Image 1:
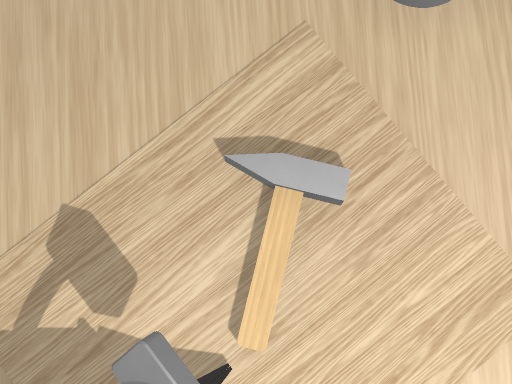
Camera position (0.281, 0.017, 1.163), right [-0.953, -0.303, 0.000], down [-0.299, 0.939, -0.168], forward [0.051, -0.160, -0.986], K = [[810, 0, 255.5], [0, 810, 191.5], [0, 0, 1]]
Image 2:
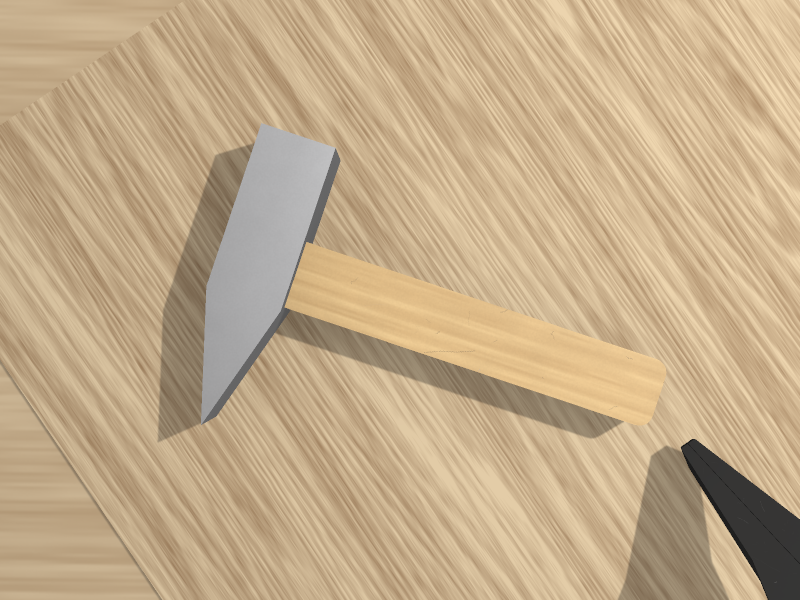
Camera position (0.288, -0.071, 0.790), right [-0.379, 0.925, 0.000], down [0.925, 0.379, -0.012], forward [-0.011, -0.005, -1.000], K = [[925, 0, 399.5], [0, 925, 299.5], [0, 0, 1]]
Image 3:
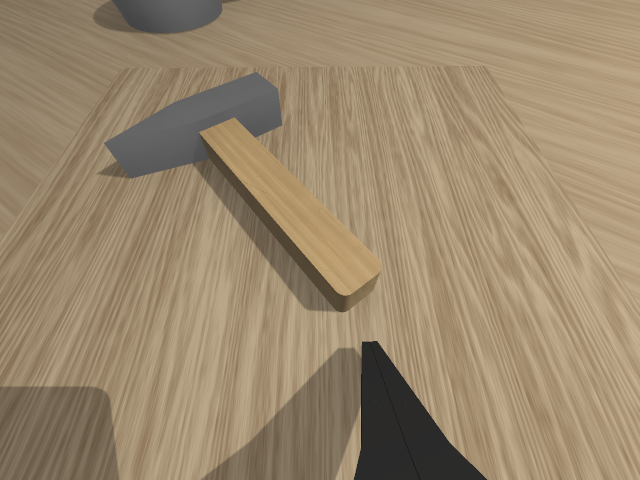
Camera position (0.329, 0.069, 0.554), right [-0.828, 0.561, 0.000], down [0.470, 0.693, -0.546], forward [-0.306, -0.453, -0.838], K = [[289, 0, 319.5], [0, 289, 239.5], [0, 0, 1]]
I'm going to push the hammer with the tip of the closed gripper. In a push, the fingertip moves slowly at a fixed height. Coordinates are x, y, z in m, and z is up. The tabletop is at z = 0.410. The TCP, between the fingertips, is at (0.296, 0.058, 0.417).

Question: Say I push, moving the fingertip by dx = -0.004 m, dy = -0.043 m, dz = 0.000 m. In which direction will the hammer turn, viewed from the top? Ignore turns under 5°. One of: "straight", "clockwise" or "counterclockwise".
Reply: straight

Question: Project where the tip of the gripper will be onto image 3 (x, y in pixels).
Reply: (322, 279)

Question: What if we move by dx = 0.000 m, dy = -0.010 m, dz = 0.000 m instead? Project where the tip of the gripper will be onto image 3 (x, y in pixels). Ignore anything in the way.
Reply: (354, 336)
